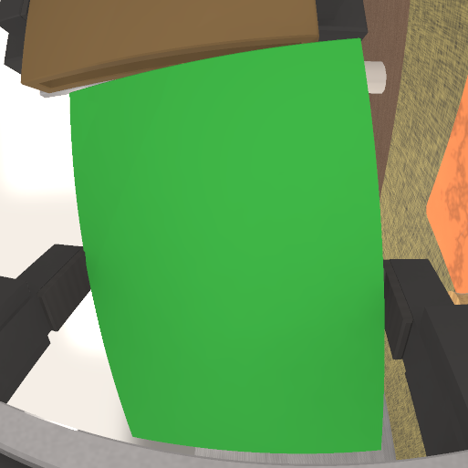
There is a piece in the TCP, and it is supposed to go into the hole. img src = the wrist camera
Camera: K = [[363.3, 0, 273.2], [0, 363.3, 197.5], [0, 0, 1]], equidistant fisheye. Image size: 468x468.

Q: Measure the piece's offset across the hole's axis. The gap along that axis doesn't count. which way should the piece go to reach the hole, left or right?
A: left
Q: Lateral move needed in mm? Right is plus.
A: -9.5 mm
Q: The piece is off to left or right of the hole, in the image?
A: Right
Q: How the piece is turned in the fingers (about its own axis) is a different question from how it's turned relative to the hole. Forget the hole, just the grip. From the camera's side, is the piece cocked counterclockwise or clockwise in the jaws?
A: counterclockwise
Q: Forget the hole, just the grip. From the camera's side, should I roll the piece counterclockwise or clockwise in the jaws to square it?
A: clockwise
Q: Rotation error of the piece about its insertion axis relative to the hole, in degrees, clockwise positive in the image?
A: -5.7
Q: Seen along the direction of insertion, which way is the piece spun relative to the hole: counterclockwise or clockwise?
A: It's spun counterclockwise.
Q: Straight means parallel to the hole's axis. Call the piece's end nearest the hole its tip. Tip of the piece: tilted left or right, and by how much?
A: Left by 2.4°
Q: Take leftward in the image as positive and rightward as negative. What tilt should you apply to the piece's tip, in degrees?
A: -2.4°
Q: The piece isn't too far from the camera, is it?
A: No, it isn't.
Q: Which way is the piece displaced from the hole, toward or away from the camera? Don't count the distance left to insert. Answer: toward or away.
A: toward
